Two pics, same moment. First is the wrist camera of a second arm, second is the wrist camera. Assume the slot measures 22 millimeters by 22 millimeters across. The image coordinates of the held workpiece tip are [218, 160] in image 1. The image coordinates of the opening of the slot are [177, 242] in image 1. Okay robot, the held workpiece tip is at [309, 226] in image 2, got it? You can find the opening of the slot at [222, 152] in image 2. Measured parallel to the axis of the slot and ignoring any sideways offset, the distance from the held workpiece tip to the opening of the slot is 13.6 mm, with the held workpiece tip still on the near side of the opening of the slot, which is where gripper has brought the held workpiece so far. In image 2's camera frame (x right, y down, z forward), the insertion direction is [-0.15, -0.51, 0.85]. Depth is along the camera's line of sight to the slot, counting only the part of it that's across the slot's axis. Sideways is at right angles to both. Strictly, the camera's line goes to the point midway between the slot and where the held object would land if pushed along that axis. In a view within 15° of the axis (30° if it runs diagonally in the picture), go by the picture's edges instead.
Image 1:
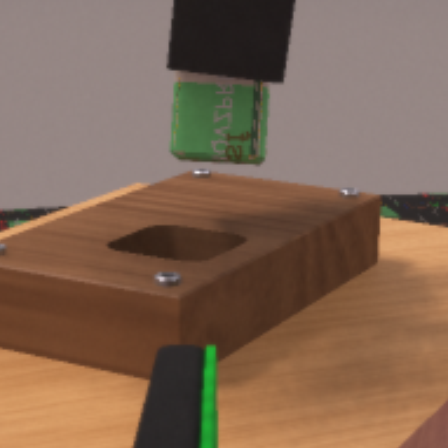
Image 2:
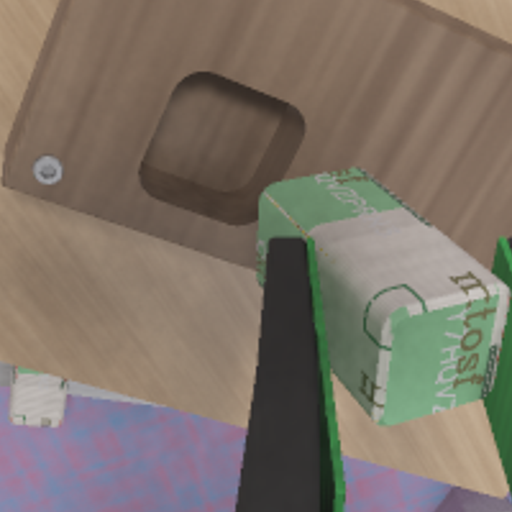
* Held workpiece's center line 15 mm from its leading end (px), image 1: [223, 83]
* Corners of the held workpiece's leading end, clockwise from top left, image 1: [173, 156], [258, 161], [260, 165], [180, 160]
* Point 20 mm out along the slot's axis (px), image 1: [178, 137]
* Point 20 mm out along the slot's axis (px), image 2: [244, 210]
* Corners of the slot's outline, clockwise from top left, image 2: [185, 61], [316, 114], [254, 233], [128, 189]
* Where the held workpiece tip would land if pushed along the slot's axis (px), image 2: [290, 187]
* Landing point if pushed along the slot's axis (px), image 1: [217, 228]
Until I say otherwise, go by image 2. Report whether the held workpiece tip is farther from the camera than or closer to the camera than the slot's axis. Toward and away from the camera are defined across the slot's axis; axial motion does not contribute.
Farther
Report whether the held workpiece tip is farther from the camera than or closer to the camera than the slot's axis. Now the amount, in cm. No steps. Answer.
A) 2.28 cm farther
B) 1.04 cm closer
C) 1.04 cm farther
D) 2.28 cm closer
C
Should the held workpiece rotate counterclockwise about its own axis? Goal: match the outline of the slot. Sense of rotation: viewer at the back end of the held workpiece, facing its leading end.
No
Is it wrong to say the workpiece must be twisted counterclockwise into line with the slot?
Yes
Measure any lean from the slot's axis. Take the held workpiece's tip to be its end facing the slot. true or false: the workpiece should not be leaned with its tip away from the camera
false
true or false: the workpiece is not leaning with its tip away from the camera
true
